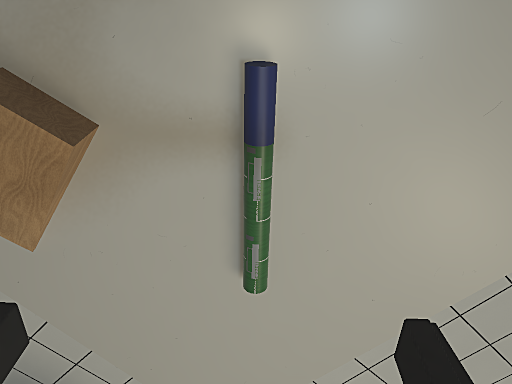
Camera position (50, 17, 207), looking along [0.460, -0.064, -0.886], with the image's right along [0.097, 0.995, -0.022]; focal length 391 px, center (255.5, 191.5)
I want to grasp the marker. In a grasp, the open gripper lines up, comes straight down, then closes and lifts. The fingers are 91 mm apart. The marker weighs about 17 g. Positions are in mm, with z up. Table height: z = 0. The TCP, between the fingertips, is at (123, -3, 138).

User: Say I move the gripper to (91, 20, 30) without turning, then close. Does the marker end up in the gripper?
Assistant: No

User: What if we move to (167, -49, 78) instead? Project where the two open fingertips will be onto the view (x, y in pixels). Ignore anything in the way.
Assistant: (36, 296) and (242, 304)
